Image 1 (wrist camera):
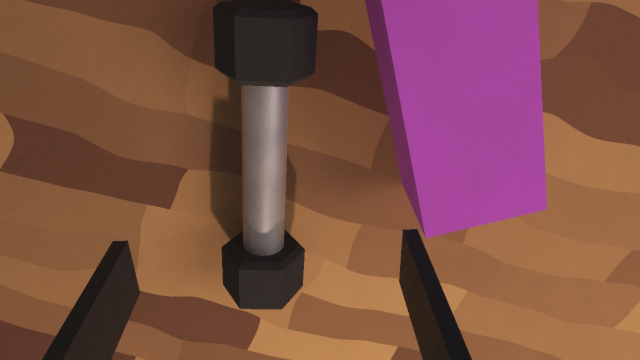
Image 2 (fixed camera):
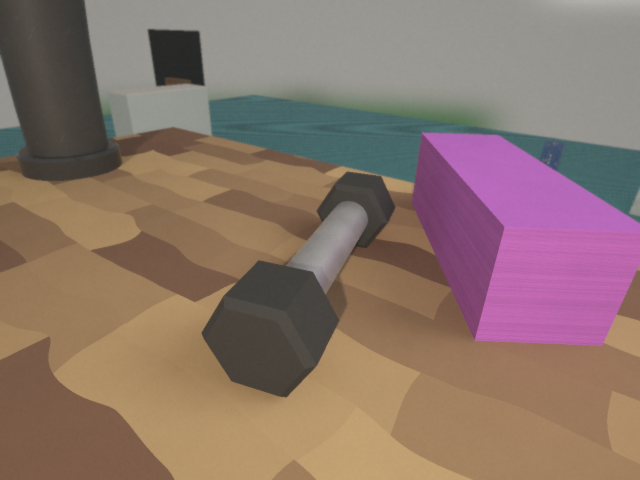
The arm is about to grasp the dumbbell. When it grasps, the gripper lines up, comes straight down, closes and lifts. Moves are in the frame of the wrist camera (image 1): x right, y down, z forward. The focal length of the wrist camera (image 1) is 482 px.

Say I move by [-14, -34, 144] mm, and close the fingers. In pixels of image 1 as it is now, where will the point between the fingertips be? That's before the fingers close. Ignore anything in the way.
[271, 157]

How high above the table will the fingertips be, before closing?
11 mm

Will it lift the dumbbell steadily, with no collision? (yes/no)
yes
